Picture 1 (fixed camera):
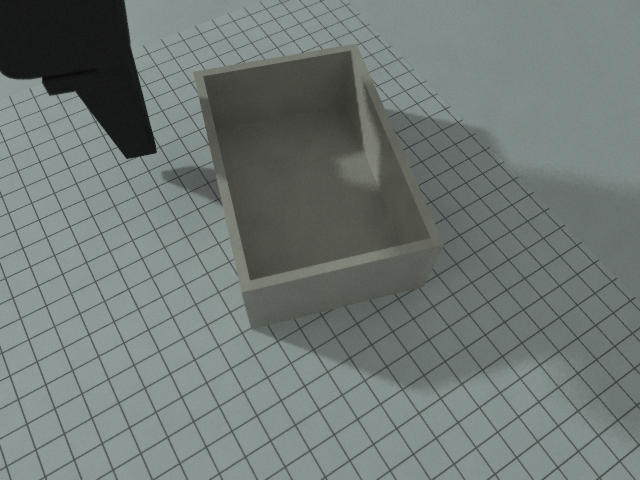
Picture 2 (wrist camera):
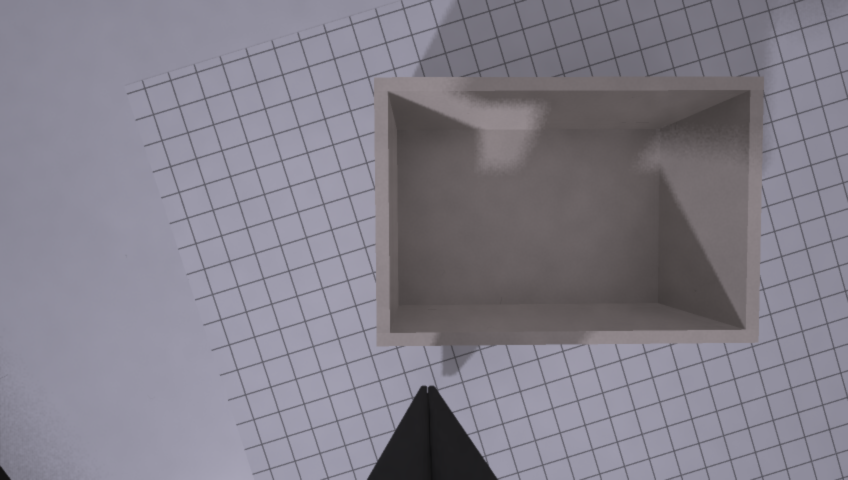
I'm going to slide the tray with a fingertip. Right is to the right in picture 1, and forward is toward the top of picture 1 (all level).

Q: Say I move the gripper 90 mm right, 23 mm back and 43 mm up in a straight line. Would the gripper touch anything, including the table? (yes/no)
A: yes
